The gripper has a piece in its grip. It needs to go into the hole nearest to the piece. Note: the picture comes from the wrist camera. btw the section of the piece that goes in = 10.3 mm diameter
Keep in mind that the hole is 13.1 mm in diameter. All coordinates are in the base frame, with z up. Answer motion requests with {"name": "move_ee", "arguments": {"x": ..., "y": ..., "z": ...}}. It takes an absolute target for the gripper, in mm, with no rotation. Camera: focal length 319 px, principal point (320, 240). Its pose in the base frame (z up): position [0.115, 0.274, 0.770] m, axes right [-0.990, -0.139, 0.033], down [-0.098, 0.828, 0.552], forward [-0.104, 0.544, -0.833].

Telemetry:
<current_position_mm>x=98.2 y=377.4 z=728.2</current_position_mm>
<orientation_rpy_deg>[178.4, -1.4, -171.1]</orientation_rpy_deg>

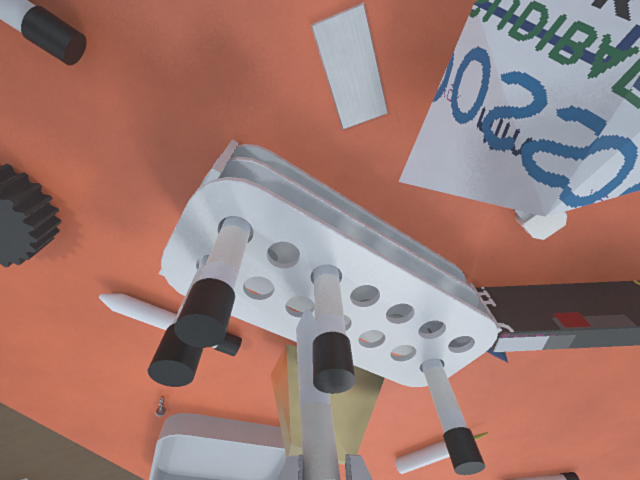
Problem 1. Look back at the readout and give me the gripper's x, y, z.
x=98.2 y=377.4 z=728.2

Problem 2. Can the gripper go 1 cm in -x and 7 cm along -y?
{"name": "move_ee", "arguments": {"x": 88.2, "y": 307.4, "z": 728.2}}

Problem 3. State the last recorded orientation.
[178.4, -1.4, -171.1]
